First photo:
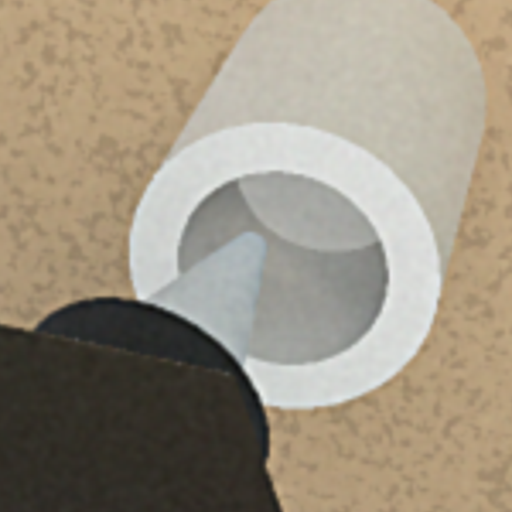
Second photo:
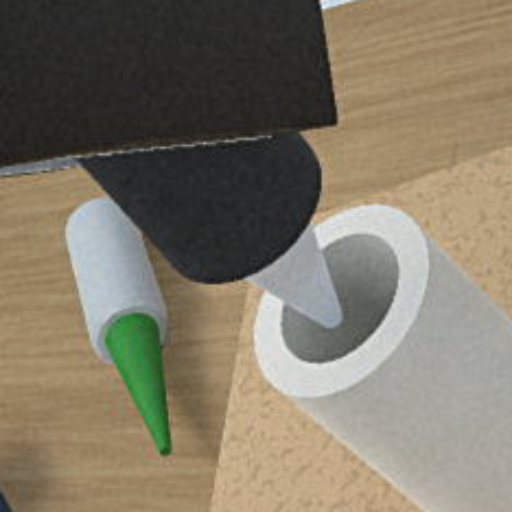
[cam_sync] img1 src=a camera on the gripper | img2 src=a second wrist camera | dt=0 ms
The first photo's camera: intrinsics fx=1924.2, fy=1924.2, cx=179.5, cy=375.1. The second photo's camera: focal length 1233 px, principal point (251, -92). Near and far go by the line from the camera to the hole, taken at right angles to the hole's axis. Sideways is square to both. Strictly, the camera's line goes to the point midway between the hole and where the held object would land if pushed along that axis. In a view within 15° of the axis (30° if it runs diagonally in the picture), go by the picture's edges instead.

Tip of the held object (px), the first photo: (252, 246)
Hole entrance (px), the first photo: (281, 270)
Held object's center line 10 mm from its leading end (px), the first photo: (201, 322)
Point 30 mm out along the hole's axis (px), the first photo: (184, 494)
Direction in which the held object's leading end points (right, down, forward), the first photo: [0.37, -0.56, 0.74]
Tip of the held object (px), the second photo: (332, 318)
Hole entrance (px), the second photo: (338, 296)
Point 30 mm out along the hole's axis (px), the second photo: (156, 128)
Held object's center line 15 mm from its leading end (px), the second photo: (267, 236)
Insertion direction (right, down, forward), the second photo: [0.61, 0.67, 0.43]
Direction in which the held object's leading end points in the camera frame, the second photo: [0.46, 0.71, 0.54]
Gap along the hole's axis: 0 mm
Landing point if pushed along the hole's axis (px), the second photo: (334, 320)
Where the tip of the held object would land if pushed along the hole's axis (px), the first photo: (253, 243)
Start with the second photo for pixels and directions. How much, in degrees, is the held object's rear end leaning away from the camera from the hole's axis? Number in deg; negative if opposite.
-8.9
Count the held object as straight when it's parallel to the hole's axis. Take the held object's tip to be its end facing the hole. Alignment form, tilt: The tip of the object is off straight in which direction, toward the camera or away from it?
The tip is off straight by 8.9° away from the camera.
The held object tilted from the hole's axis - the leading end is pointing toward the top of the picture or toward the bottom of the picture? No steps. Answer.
Down
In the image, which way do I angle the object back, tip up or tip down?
Tip up
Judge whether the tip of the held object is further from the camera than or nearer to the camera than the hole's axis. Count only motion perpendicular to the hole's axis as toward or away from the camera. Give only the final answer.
Nearer
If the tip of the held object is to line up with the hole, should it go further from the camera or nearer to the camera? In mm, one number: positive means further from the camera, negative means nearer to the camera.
+2
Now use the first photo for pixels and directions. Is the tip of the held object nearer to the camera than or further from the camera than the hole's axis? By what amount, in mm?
1 mm nearer
